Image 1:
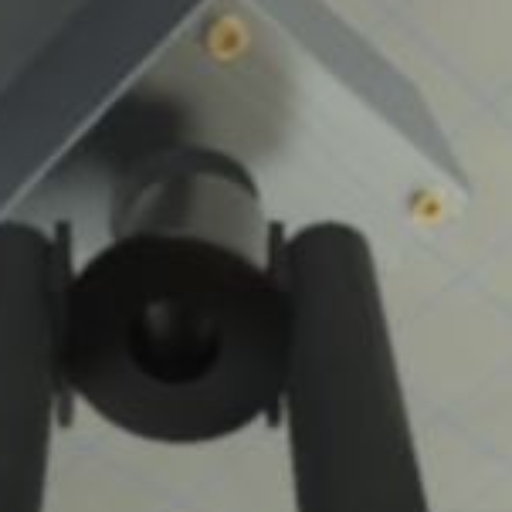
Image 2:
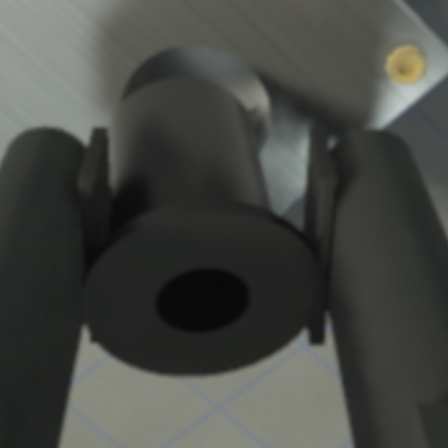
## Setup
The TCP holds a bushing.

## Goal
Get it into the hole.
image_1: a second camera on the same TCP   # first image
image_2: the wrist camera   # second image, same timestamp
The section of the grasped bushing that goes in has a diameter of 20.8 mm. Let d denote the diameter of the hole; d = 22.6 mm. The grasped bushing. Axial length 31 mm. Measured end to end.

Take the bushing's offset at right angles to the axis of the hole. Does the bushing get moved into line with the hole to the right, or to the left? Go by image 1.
left
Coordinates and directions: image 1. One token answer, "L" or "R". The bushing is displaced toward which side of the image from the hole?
R
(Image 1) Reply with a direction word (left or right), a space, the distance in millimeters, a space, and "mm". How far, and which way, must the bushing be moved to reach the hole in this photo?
left 1.2 mm
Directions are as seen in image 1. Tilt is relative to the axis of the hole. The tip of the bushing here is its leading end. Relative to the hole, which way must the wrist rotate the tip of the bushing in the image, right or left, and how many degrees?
Left, 10.2 degrees
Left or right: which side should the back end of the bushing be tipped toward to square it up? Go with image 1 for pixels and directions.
Right
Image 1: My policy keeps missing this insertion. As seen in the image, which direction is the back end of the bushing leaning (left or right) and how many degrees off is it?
Left, 10.2 degrees
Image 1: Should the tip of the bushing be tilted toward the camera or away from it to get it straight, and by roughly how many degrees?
Toward the camera, 14.9°
